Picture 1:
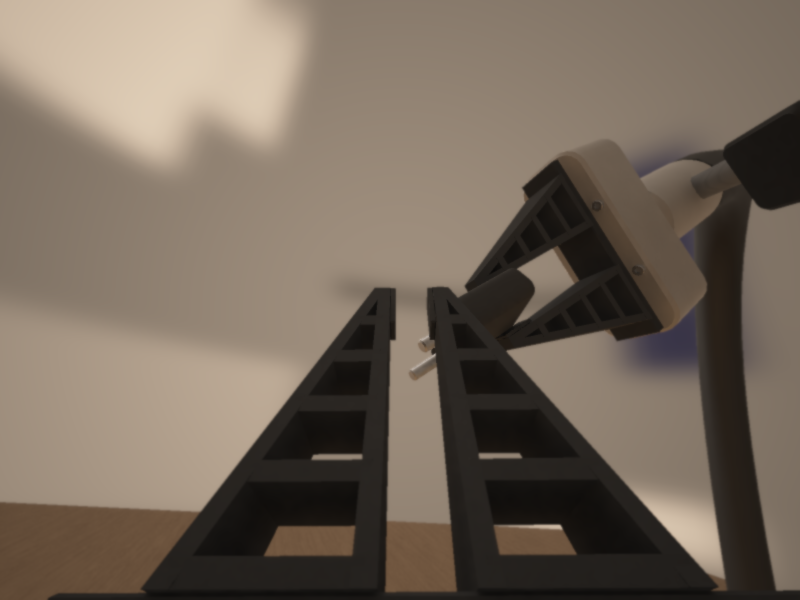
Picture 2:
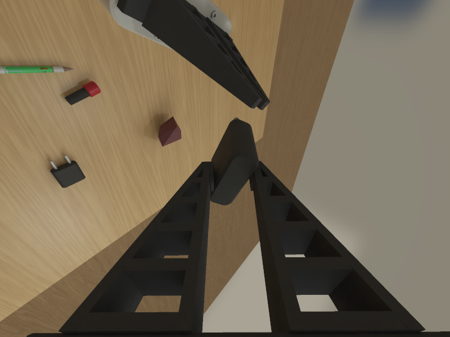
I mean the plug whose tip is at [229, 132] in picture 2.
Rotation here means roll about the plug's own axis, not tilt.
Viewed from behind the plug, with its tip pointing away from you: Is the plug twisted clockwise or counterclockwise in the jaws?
Clockwise
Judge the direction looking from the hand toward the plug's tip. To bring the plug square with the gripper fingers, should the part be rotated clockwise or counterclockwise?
Counterclockwise
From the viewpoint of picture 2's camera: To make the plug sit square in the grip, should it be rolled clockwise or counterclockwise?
Counterclockwise
